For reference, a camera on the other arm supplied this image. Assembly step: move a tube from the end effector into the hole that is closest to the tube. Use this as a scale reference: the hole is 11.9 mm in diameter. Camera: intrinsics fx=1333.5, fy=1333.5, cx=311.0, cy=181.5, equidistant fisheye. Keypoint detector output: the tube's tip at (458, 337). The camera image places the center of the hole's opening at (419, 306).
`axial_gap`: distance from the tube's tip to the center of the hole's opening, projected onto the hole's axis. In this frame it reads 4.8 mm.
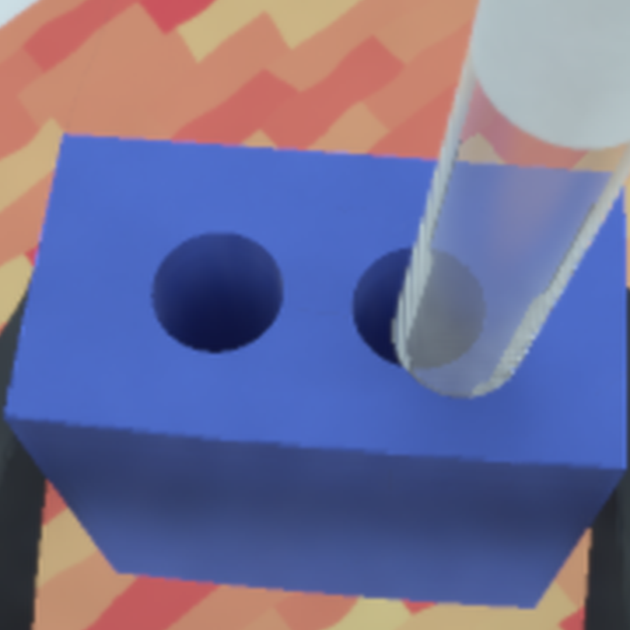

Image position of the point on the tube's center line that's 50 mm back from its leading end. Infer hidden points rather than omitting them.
(592, 12)

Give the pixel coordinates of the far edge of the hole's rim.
(428, 247)

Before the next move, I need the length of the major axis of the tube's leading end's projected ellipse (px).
119 px

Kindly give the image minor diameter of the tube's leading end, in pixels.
112 px

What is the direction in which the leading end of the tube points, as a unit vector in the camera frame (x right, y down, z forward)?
[-0.04, 0.43, 0.90]

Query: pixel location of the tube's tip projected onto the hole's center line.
(421, 283)

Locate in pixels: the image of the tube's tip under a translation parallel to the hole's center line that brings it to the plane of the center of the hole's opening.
(454, 358)

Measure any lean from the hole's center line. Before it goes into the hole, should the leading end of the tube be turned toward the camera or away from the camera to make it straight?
toward

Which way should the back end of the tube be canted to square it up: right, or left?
It should be canted left.

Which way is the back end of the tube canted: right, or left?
It's canted right.

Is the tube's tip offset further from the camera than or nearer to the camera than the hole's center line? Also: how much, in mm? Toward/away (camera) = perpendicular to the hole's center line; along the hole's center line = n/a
nearer, 4.4 mm

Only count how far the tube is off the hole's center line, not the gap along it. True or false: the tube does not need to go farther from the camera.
False

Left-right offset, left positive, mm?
-3.7 mm
